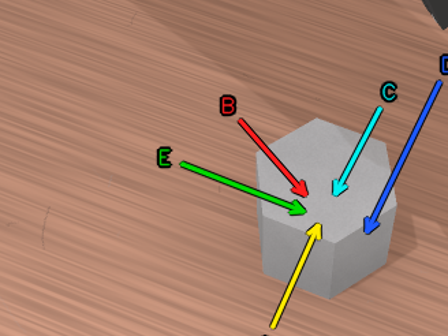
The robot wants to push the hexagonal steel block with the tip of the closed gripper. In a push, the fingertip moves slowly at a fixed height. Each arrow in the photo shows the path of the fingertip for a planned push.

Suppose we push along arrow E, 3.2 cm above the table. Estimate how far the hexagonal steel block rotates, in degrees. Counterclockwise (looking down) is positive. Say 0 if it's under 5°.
29

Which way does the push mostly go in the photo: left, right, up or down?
right
